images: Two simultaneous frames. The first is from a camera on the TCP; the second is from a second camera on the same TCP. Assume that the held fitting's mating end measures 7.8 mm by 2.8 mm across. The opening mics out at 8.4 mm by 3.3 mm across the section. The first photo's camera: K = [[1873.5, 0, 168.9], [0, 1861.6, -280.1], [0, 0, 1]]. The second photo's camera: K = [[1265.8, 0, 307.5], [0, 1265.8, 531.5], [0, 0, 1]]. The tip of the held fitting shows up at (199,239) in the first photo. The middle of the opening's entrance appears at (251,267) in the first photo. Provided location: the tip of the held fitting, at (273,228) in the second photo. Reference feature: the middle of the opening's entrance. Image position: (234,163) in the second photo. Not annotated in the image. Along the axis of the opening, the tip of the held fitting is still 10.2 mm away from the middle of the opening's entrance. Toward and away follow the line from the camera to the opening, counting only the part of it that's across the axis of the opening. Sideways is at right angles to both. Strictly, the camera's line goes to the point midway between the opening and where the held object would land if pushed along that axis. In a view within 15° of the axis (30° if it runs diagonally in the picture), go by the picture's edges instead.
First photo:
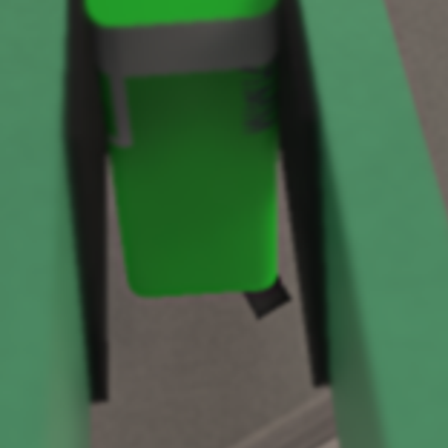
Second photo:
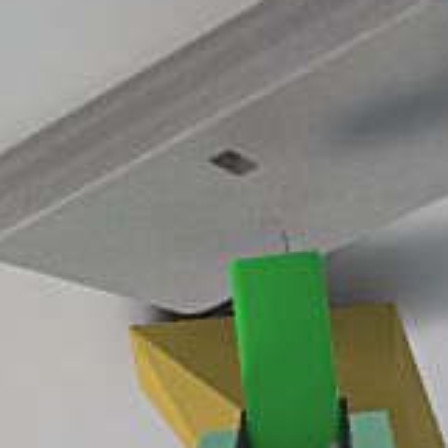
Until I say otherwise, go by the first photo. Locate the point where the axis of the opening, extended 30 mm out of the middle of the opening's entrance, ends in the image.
(175,121)
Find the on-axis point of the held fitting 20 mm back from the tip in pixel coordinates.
(190,115)
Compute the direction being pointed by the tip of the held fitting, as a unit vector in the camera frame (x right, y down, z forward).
[0.04, 0.65, 0.76]
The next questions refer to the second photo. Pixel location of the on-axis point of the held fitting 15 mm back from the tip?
(286,344)
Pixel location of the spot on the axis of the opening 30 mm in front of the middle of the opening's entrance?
(299,381)
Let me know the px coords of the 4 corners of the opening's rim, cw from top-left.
(206,160), (228,149), (260,166), (239,177)
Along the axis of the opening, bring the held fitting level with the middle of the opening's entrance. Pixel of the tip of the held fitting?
(251,154)
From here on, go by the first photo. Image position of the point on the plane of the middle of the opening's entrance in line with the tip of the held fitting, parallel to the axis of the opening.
(224,282)
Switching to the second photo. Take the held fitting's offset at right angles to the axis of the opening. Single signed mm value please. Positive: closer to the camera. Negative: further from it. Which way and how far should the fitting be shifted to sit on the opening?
-1.0
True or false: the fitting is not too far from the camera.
True
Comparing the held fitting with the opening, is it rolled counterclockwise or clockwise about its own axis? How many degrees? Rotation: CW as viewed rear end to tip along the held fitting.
clockwise, 23°
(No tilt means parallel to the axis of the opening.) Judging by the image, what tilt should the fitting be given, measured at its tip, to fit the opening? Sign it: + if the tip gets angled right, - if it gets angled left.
-10°
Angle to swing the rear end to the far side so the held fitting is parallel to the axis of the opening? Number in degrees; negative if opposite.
-4
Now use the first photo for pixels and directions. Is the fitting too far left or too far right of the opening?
left
